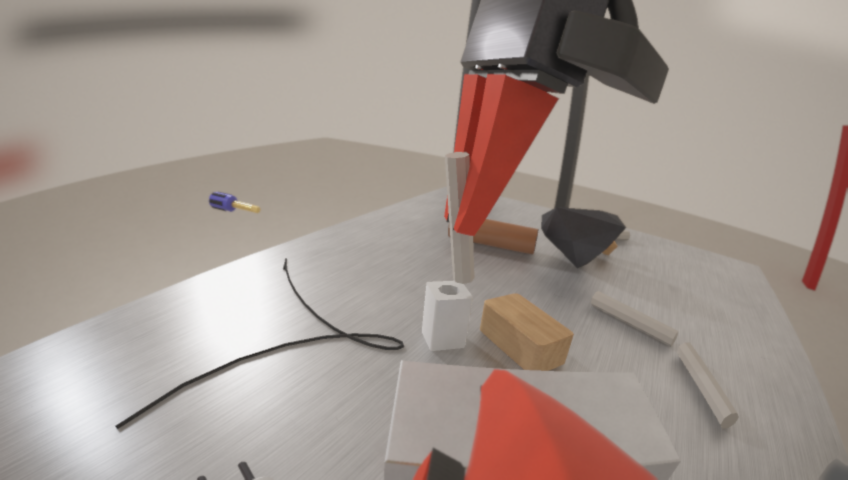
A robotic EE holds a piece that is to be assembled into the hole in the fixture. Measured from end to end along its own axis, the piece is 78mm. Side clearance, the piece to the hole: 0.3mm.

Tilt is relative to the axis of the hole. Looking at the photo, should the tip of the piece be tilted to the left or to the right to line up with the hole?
To the left.
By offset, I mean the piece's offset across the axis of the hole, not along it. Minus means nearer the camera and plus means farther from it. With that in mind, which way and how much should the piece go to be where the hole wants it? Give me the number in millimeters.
-3.8 mm
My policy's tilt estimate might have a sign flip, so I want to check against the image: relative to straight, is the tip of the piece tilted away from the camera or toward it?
The tip is tilted away from the camera.
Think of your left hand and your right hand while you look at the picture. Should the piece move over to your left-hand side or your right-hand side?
It should move over to the left-hand side.
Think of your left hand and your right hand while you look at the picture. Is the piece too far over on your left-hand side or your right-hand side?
It's too far over on the right-hand side.
